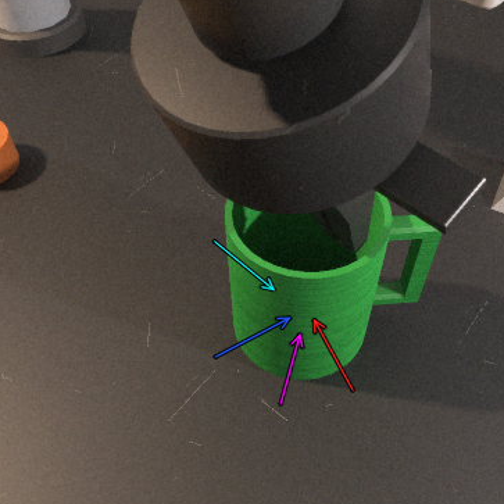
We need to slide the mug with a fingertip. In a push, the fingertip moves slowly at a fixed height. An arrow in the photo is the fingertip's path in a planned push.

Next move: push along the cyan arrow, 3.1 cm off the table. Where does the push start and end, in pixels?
From (214, 241) to (273, 289)

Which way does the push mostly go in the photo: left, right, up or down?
right

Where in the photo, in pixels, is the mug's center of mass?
(313, 278)

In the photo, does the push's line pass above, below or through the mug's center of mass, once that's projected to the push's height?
Below it

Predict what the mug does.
It slides, and turns counterclockwise by about 25° (seen from above).
